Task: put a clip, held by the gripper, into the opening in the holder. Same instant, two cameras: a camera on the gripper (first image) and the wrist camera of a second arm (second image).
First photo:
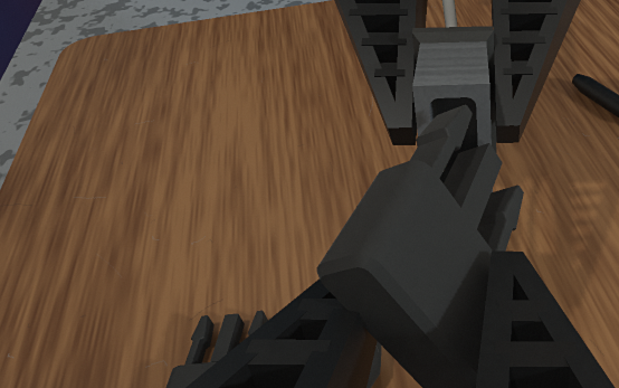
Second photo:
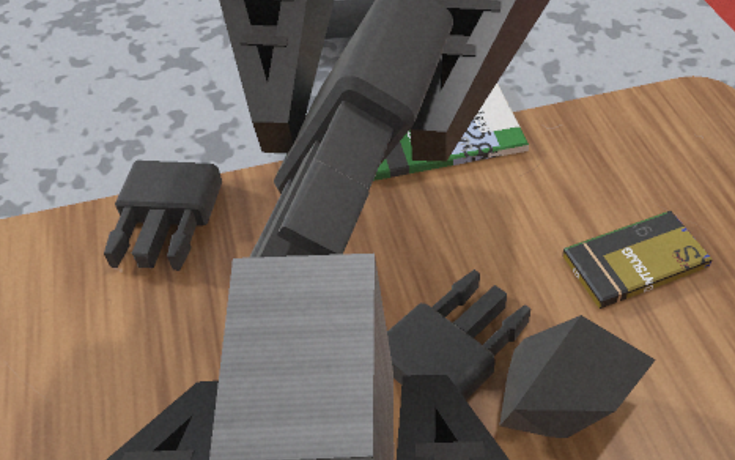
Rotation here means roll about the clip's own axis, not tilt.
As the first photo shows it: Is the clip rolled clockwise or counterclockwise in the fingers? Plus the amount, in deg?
counterclockwise, 29 degrees
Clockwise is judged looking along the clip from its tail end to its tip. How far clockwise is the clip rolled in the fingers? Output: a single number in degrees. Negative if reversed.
-29
